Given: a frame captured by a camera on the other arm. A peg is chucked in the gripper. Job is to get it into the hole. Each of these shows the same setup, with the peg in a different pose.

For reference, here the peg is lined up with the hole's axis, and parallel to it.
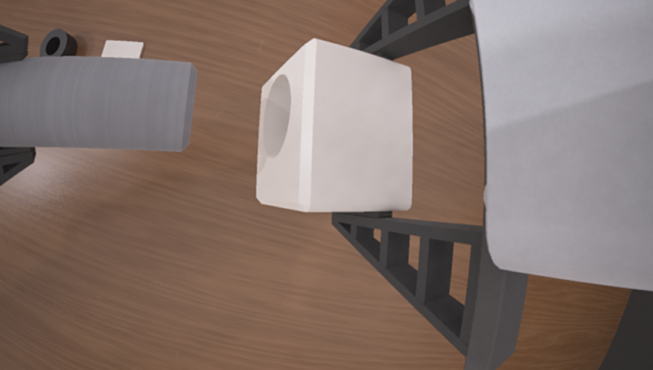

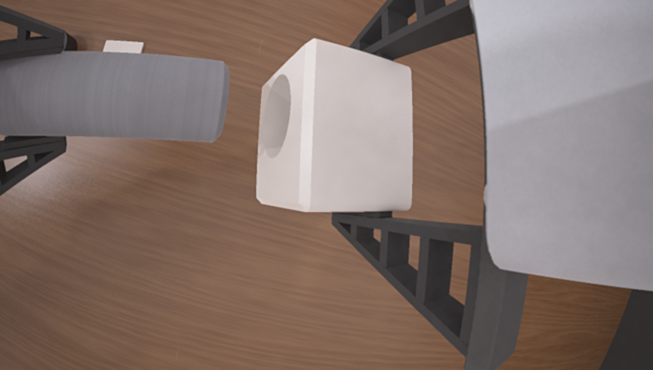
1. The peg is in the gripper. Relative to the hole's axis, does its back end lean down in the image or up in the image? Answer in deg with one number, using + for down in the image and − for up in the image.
0
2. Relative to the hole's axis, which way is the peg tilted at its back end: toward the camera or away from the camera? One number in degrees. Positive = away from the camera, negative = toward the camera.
0
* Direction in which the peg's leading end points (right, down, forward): [0.88, 0.03, 0.48]
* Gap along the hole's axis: 15.6 mm

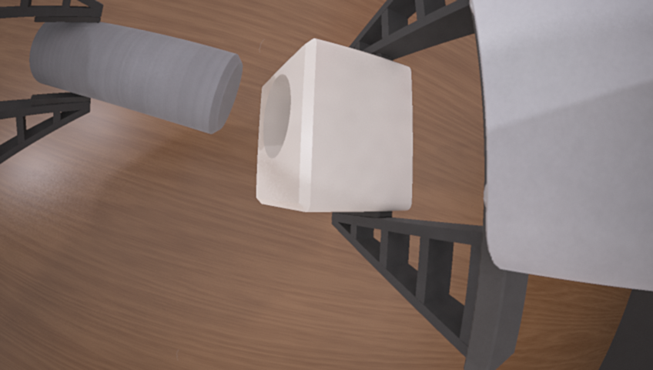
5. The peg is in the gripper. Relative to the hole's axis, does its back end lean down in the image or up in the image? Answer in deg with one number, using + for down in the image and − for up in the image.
-11
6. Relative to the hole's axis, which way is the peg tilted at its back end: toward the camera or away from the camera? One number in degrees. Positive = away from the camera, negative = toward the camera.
19
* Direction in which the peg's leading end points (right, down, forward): [0.93, 0.29, 0.23]
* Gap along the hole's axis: 13.9 mm

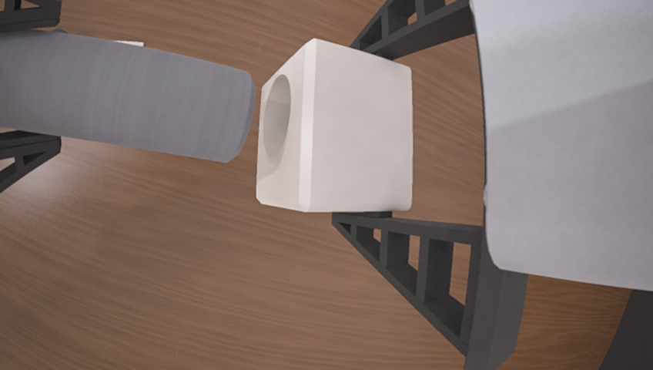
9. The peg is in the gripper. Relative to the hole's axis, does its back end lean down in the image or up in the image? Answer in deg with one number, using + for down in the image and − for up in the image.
-7
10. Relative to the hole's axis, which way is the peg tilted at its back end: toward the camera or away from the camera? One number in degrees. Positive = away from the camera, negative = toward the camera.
-3
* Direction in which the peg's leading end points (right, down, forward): [0.83, 0.13, 0.55]
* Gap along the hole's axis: 11.6 mm

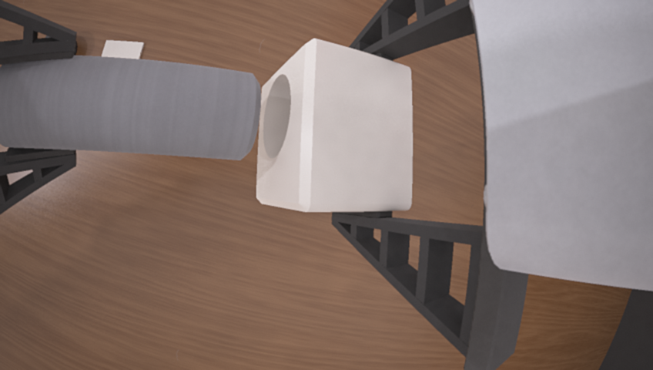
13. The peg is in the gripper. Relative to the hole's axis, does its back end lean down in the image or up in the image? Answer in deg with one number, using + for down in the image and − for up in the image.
-1
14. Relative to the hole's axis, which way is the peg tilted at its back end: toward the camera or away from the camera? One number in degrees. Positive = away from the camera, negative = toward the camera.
-1
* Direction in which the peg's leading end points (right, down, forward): [0.87, 0.04, 0.49]
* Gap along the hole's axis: 8.2 mm

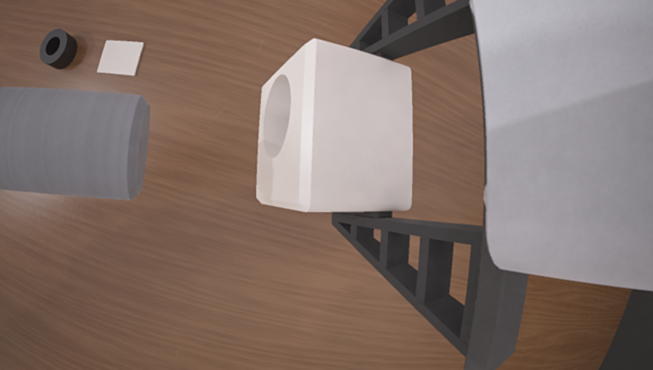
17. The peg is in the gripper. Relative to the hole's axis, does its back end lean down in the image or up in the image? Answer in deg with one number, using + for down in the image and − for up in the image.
-2
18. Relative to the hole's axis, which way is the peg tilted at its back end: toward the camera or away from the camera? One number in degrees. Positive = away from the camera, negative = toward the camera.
0
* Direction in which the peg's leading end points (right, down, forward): [0.87, 0.07, 0.49]
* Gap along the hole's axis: 36.7 mm
